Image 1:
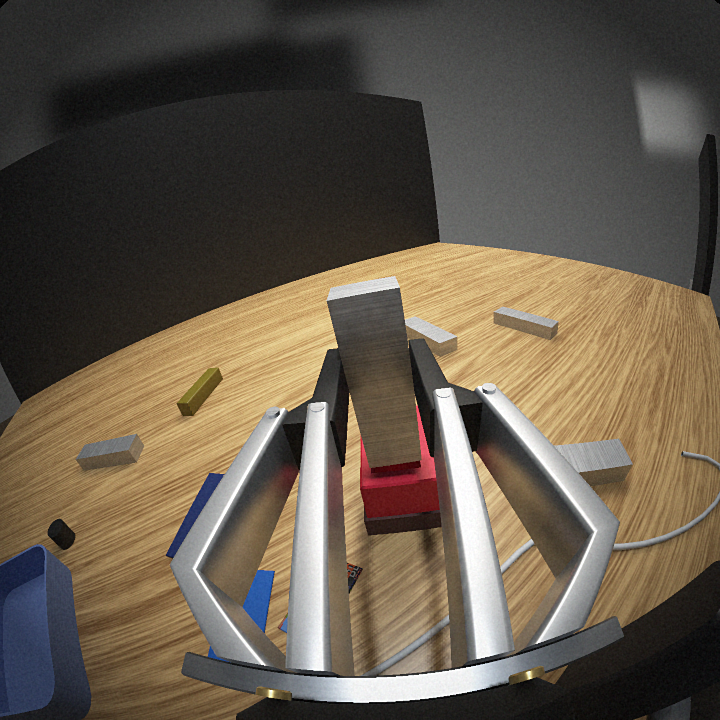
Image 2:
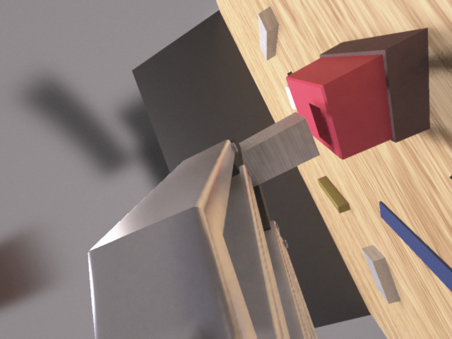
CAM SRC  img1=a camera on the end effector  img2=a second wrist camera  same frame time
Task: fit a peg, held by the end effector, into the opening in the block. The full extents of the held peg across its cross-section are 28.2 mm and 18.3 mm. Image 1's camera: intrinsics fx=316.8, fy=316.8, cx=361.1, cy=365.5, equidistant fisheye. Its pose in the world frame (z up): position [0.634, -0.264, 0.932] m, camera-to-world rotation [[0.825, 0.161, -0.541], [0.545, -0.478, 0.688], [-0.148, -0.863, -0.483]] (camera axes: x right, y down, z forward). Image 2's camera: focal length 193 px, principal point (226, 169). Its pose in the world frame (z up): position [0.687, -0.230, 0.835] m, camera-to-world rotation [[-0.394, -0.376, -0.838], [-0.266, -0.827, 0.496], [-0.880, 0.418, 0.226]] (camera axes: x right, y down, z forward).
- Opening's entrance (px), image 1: (394, 458)
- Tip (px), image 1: (394, 452)
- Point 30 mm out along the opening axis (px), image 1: (390, 420)
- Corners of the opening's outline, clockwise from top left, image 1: (370, 450), (417, 445), (421, 467), (370, 473)
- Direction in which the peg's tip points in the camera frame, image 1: [0.19, 0.85, 0.49]
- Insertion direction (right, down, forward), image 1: [0.15, 0.86, 0.48]
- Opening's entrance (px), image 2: (319, 124)
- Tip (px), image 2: (307, 132)
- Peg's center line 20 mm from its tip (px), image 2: (280, 147)
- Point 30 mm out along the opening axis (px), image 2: (278, 143)
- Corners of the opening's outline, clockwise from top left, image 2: (308, 102), (320, 108), (331, 146), (319, 137)
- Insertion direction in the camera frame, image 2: [0.88, -0.42, -0.23]
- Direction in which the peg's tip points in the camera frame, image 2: [0.86, -0.45, -0.23]
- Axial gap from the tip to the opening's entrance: 10.1 mm
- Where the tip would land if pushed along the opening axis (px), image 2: (322, 125)
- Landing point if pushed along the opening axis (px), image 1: (395, 464)

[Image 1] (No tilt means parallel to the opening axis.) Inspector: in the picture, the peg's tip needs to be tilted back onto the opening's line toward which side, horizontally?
Left

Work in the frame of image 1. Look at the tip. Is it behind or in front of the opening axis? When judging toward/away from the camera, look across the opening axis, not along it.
In front

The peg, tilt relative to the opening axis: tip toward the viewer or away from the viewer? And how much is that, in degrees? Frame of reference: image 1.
1° away
